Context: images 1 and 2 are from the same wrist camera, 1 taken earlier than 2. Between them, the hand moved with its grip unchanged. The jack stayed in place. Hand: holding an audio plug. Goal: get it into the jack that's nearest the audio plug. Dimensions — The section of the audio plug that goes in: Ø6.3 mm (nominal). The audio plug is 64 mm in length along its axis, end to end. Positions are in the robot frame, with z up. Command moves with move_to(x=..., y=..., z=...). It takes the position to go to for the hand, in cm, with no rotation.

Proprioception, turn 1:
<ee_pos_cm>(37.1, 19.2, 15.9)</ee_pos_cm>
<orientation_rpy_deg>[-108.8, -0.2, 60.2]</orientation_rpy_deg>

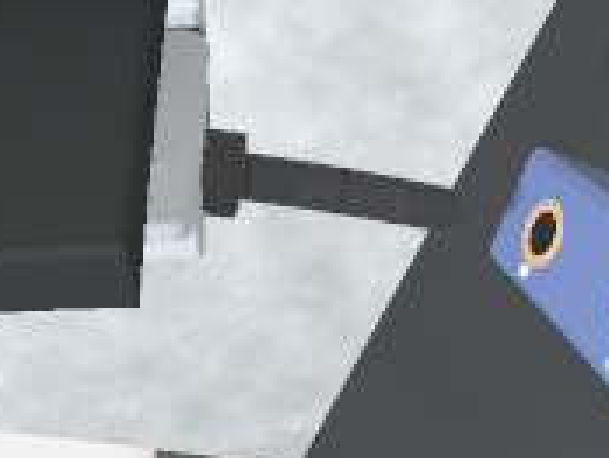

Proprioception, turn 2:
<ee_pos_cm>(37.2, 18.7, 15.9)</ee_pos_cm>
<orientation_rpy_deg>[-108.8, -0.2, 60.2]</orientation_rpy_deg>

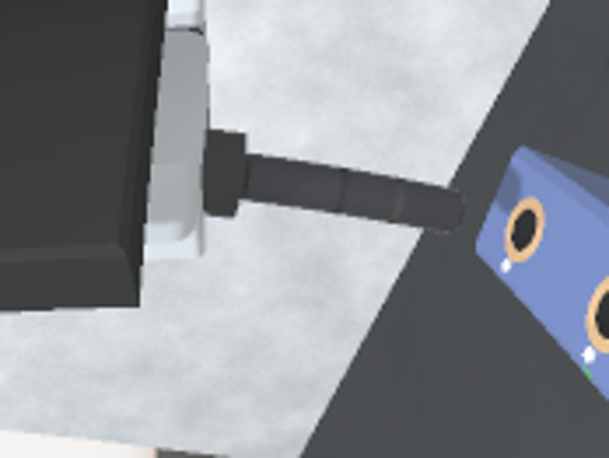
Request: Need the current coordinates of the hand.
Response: (37.2, 18.7, 15.9)

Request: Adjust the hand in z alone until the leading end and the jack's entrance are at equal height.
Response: move_to(x=37.2, y=18.7, z=14.6)

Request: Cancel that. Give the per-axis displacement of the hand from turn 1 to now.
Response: (0.1, -0.5, 0.0)
